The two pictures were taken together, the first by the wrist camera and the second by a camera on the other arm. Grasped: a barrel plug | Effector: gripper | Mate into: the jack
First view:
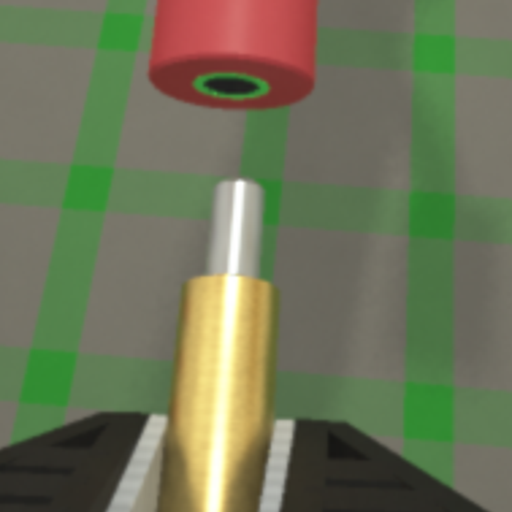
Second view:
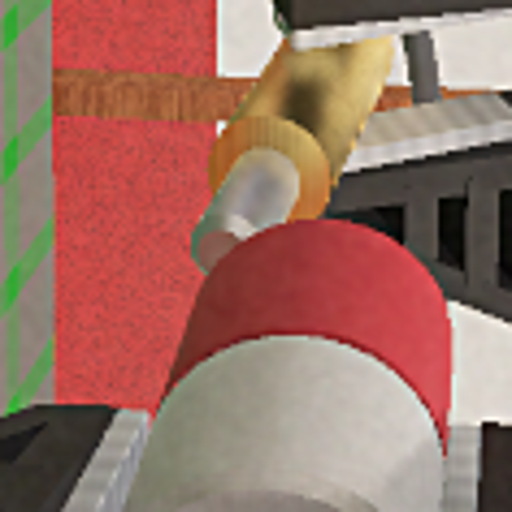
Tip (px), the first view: [239, 183]
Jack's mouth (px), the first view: [231, 85]
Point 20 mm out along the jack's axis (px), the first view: [214, 291]
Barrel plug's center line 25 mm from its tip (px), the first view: [218, 450]
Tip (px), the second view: [223, 255]
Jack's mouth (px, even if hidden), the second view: [321, 339]
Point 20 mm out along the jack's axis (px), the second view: [352, 181]
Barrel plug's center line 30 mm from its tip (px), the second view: [330, 68]
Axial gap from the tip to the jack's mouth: 8.1 mm
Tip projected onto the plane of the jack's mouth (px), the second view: [200, 325]
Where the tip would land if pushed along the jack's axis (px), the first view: [244, 109]

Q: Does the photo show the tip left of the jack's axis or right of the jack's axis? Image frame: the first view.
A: Right

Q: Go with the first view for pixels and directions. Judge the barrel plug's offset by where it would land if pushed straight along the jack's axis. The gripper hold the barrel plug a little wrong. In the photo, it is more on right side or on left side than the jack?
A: Right side

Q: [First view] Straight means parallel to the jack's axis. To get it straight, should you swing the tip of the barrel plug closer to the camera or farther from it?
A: closer

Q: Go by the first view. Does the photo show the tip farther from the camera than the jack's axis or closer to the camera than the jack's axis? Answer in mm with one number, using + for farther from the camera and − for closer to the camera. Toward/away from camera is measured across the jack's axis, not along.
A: 7.8

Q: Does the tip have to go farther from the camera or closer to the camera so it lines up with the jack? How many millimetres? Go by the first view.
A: Closer, 7.8 mm

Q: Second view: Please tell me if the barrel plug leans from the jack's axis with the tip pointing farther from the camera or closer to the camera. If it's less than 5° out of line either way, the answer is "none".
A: none
